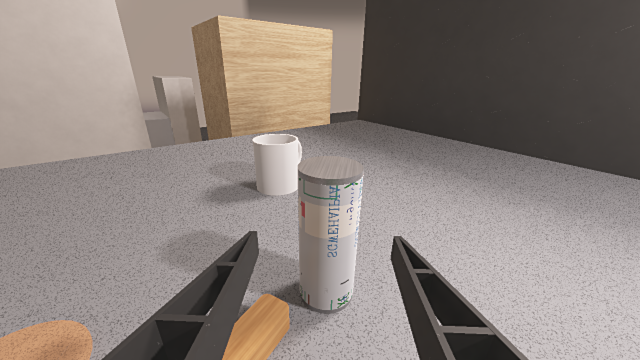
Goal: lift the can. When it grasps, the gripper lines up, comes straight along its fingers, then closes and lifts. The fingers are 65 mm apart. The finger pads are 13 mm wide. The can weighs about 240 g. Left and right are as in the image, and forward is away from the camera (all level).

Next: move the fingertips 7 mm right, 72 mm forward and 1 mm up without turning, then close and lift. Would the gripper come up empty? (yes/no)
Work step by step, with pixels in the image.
Open fingertips: (289, 182) and (376, 184)
Their height above the table: 128 mm
Way in: clear.
The fingers overlap it by 7 mm from their tips.
They meet a corner or a slope.
That's too steep for friction to hold.
Answer: yes

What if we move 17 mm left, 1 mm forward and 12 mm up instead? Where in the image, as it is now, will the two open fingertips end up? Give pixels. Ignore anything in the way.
(222, 220) and (359, 224)

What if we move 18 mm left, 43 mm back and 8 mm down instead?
(181, 336) and (369, 345)
